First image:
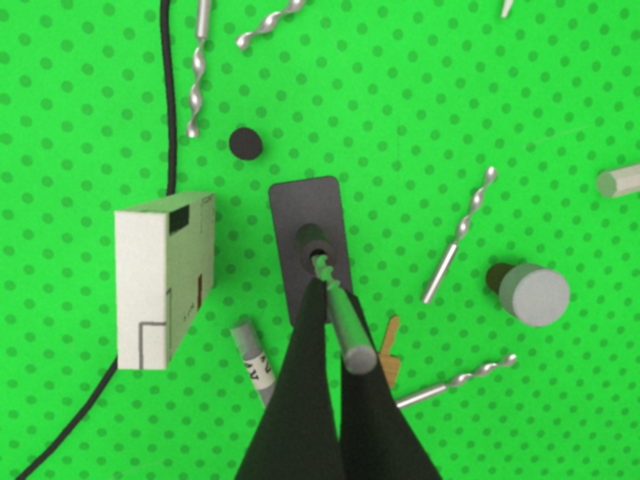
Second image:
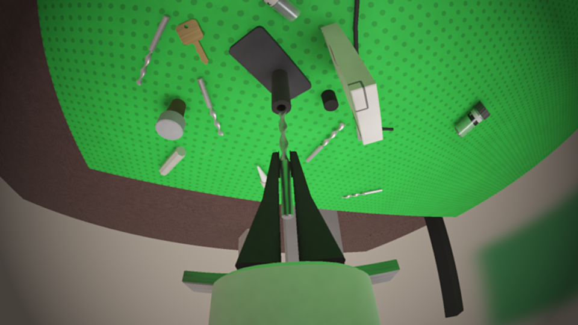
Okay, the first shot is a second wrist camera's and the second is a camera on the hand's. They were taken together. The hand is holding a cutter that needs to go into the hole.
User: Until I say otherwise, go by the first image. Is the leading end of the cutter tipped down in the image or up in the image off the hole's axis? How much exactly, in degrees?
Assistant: 1 degree up
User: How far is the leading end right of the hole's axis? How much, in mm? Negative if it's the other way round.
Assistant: 0
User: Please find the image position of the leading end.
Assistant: [319, 258]
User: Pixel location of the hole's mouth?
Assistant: [318, 257]
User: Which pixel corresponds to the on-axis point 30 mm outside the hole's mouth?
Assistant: [326, 276]
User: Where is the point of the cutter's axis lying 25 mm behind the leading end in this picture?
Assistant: [326, 275]
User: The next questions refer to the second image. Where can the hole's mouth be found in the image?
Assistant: [281, 108]
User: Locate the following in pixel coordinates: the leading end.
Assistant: [282, 113]
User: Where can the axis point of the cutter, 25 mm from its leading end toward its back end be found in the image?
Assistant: [283, 135]
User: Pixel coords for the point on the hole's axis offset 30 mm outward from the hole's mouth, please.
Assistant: [283, 135]
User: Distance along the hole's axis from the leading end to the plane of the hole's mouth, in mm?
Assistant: 5 mm
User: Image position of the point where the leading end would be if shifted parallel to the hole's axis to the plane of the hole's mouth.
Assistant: [282, 108]
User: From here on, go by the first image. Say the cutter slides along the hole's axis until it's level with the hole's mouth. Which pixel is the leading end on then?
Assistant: [318, 255]
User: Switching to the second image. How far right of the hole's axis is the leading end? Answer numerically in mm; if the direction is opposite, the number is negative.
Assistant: +1
